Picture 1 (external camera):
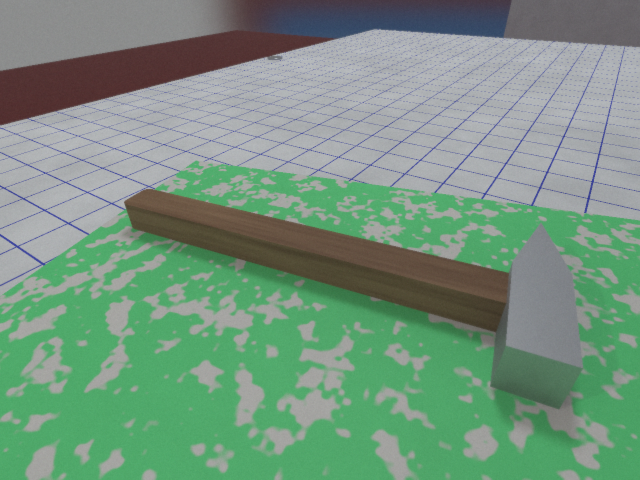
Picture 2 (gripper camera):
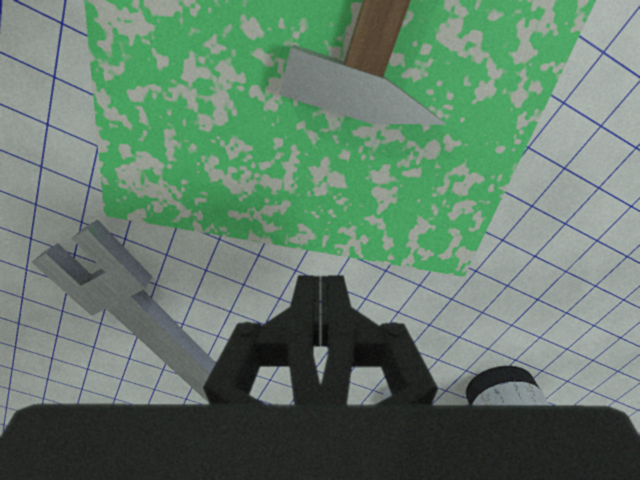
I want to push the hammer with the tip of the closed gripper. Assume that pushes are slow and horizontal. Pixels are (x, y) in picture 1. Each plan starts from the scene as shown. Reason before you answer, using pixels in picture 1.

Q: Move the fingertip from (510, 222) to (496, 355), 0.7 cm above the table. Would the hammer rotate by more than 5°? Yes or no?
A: Center of mass: (493, 299)
Looking along the push, its line passes 0.4 cm left of the center of mass.
The fingertip meets that side 74° from head-on, so it slides along it, and the force ends up left of the center of mass.
That turns it clockwise.
Answer: Yes

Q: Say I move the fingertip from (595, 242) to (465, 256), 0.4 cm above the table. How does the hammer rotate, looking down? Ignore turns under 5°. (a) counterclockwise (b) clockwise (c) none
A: Center of mass: (493, 299)
Looking along the push, its line passes 3.3 cm right of the center of mass.
Pushing on the right turns it counterclockwise.
Answer: a

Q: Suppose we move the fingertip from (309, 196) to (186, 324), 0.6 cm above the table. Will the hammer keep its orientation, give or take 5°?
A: Center of mass: (493, 299)
Looking along the push, its line passes 10.1 cm right of the center of mass.
Pushing on the right turns it counterclockwise.
Answer: No
